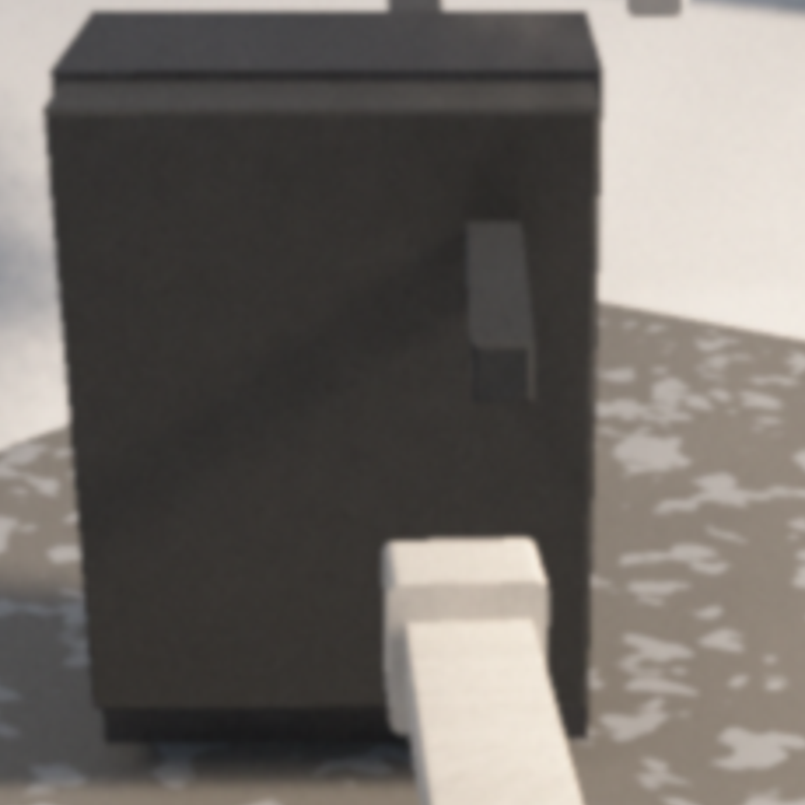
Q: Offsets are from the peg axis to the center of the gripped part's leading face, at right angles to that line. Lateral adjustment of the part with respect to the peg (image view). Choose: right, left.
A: Right
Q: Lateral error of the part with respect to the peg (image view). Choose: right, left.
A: Left
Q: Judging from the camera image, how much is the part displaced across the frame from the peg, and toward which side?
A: 5 mm toward the left
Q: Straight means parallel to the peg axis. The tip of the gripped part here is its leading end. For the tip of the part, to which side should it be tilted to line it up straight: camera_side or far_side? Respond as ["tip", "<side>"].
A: ["tip", "camera_side"]
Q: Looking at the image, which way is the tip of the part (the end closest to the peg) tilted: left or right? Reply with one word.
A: left
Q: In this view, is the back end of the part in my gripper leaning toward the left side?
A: No
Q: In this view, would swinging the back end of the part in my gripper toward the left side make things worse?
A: No
